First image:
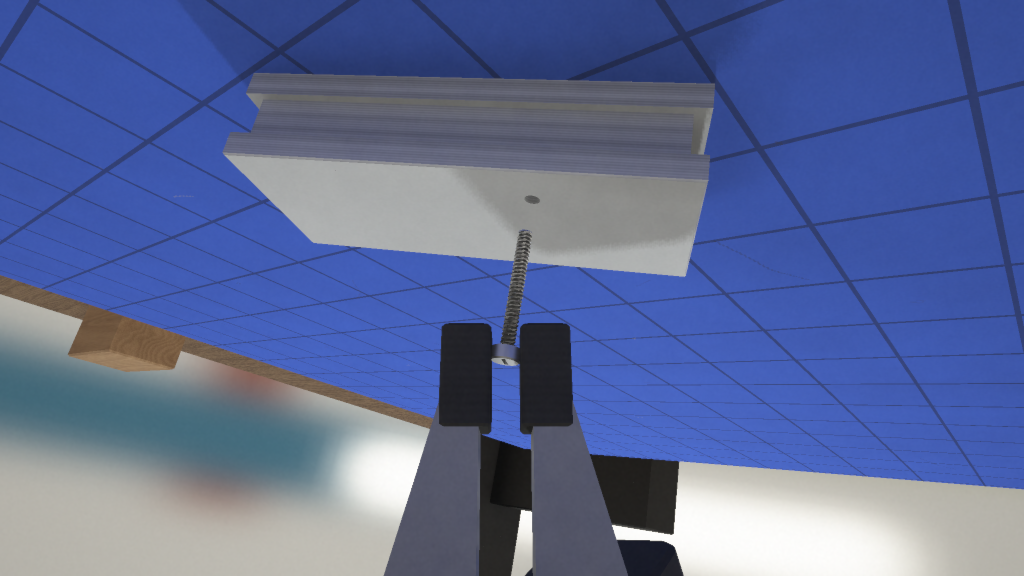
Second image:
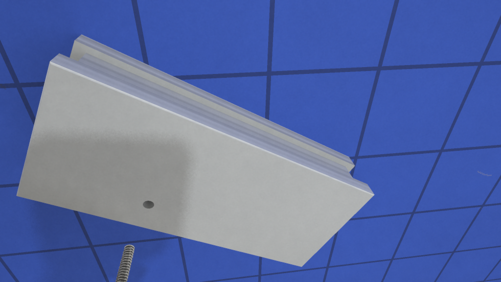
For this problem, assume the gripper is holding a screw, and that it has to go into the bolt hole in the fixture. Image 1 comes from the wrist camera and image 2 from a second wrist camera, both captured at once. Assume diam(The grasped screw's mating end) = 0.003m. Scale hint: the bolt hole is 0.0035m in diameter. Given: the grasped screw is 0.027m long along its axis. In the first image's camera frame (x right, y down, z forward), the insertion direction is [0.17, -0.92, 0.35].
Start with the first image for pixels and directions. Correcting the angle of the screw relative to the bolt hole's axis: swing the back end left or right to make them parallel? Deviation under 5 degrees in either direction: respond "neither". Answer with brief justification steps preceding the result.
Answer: Tip at (525, 232)
20 mm back along its center line: (510, 326)
If it were straight, that would be at (508, 326)
The difference has a component of 2.1 px right
At about 5.27 px/mm, that's 2.1 / 5.27 = 0.4 mm
Its back end leans asin(0.4 / 20) = 1° that way, so its tip points left
=> neither
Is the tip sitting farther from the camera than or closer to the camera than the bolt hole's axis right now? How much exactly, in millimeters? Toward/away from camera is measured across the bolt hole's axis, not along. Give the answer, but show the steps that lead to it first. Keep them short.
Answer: The first image: tip at (525, 232), bolt hole at (532, 199)
The second image: tip at (129, 247), bolt hole at (148, 204)
Let g be the gap along the axis, d the offset away from the first image's camera, and s the offset to the right in the first image
s ≈ -0.1 mm
In the first image it looks 6.6 mm out along the axis: 0.87 g + 0.49 d = 6.6
In the second image it looks 12.9 mm out along the axis: 0.72 g - 0.63 d - 0.3 s = 12.9
Solving: g = 11.6 mm, d = -7.2 mm
=> Closer, 7.2 mm
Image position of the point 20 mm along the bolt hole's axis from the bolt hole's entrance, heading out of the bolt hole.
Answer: (516, 283)
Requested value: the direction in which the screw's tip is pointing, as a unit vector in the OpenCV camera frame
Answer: [0.15, -0.92, 0.35]
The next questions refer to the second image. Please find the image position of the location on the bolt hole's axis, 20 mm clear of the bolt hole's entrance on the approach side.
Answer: (138, 259)
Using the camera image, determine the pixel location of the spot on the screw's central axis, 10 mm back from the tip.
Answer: (122, 278)
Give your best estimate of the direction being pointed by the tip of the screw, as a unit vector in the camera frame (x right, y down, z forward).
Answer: [-0.12, -0.55, 0.83]
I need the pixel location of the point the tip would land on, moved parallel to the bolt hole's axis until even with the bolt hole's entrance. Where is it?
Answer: (136, 217)
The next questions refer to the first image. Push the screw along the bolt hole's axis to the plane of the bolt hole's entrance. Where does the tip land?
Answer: (534, 182)
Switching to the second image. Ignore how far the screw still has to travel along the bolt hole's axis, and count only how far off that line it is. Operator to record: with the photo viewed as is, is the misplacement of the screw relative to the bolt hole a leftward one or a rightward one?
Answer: Leftward
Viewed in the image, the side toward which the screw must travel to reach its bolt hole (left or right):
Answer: Right
